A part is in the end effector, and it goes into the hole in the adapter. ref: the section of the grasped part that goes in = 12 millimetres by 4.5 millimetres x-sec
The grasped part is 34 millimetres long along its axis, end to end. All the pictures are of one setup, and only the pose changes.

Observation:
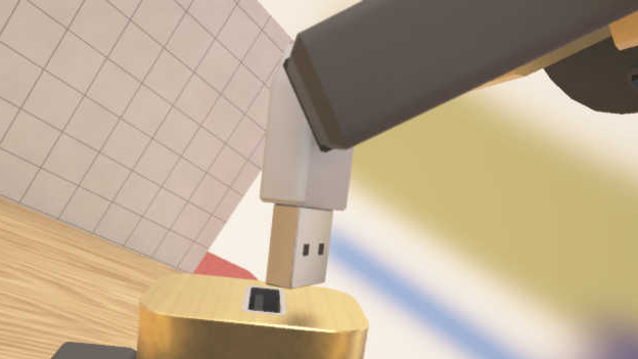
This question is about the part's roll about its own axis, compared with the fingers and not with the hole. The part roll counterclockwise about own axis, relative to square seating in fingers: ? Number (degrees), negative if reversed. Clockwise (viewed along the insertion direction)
-31

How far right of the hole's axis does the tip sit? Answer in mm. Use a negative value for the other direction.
4.7

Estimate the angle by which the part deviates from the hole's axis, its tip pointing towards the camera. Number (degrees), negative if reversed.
7

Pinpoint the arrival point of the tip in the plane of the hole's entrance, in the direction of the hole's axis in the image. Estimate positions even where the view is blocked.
(293, 306)

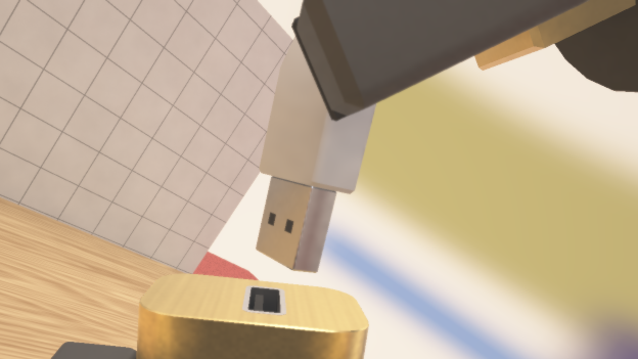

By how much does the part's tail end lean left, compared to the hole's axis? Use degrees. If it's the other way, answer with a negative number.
-6

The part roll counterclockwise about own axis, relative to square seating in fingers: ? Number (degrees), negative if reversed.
28

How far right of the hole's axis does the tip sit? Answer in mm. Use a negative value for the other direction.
2.4

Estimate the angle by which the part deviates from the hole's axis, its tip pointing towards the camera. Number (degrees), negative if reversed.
2

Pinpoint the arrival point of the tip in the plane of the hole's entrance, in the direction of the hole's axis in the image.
(279, 307)

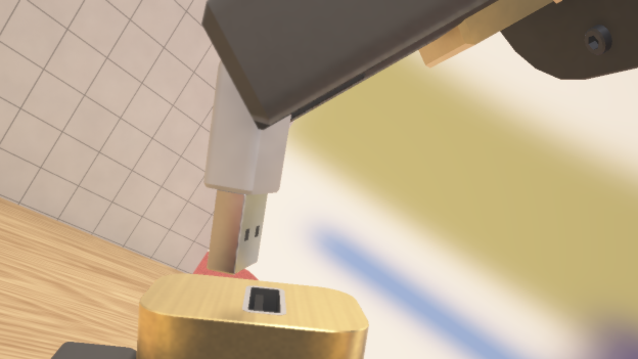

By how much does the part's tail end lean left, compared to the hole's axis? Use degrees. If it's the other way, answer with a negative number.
-3

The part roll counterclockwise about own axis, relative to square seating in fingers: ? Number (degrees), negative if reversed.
-15

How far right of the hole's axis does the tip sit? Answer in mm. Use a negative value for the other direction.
-5.5

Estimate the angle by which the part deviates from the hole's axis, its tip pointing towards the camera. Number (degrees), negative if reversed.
1

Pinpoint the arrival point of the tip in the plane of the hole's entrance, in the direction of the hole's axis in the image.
(230, 297)

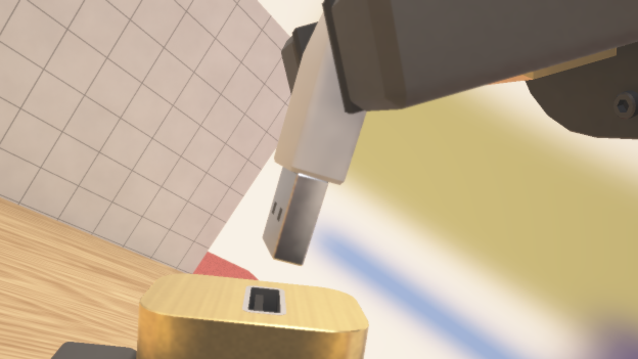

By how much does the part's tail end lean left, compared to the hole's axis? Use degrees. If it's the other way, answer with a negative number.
-10

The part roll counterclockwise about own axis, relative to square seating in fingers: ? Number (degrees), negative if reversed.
0

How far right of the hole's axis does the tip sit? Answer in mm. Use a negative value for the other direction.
1.6

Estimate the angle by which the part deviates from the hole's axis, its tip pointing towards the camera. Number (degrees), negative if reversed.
0

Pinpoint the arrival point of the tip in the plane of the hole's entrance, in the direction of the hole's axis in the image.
(274, 311)

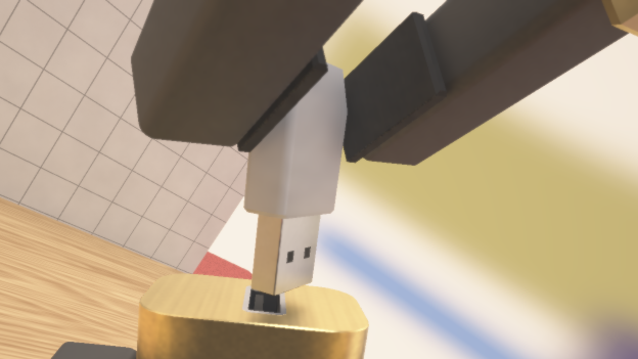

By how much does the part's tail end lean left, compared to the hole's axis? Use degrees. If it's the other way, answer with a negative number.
0

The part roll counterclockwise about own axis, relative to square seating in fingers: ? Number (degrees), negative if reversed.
26

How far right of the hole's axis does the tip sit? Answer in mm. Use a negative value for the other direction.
2.6

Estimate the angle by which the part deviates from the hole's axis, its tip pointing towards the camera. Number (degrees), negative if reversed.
0

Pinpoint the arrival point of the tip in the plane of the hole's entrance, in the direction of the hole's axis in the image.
(281, 300)

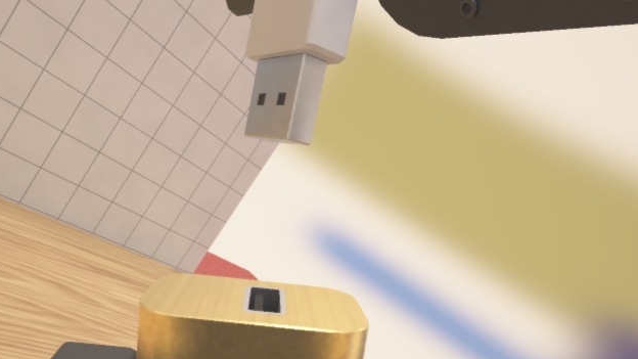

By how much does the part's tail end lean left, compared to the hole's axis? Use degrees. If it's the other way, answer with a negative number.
-5

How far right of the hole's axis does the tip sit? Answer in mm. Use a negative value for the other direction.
-0.9

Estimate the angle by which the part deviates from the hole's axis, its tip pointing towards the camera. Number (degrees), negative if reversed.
3

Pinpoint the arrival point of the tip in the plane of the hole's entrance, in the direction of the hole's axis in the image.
(259, 295)

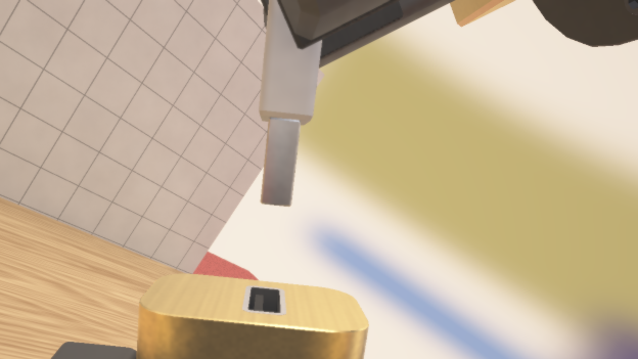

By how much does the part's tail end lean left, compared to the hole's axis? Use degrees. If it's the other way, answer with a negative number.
0

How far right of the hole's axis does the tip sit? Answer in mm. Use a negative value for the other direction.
0.0

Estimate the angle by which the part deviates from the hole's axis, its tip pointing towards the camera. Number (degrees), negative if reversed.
0

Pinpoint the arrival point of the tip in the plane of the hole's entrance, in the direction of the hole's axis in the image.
(264, 299)

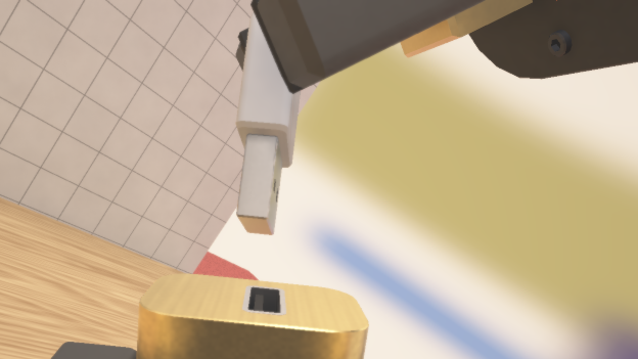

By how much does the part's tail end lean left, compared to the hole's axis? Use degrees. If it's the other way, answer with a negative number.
-1

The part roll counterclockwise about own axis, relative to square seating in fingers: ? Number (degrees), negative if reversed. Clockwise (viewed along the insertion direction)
-16

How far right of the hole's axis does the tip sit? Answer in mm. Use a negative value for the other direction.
-2.5

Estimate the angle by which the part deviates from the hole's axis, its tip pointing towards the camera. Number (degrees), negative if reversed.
20

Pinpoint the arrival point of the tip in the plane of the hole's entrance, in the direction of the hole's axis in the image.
(248, 305)
